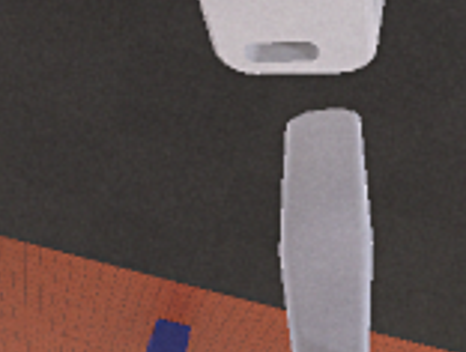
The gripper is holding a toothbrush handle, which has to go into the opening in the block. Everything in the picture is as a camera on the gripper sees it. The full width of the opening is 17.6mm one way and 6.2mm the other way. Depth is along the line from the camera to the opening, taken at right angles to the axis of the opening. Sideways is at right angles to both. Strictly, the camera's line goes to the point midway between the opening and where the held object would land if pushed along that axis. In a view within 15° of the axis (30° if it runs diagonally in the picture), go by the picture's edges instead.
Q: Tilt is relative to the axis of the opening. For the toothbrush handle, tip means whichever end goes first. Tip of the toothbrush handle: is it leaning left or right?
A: Left.
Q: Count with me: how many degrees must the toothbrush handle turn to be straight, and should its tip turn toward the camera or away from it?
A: 20.7 degrees, toward the camera.
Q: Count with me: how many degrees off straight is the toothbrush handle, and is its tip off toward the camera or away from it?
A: 20.7 degrees, away from the camera.
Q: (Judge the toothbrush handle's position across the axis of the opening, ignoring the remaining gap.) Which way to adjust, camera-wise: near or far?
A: Near.
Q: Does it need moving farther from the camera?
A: No.
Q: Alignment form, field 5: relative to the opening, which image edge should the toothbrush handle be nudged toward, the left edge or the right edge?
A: Left edge
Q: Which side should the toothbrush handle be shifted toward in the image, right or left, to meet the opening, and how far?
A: Left, 12 mm
